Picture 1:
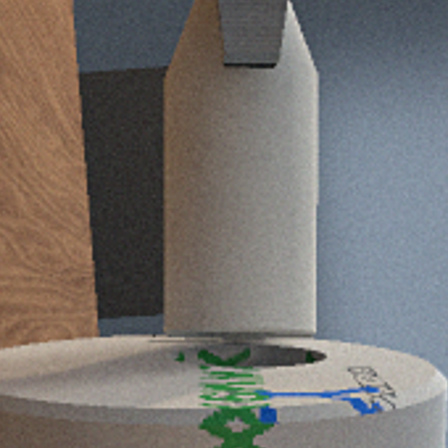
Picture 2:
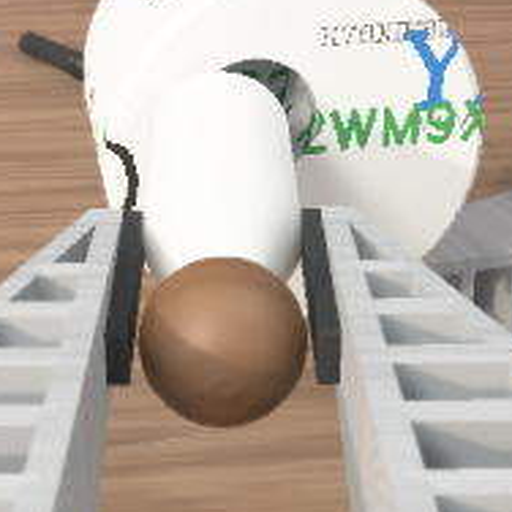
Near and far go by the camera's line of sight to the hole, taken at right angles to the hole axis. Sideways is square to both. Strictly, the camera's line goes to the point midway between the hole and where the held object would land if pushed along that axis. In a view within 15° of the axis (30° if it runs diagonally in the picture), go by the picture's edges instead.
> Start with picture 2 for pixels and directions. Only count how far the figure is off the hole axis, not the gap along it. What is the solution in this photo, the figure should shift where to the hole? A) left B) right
B
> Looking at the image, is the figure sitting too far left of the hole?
Yes
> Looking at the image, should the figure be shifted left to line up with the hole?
No
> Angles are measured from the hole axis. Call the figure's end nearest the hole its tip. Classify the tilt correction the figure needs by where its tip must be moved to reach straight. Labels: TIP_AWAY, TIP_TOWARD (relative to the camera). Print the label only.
TIP_TOWARD
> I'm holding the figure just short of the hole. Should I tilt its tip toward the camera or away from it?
Toward the camera.
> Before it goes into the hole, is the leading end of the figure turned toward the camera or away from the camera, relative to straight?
away
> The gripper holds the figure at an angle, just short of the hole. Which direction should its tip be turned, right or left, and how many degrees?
Left, 9.2 degrees
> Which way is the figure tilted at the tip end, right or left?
Right
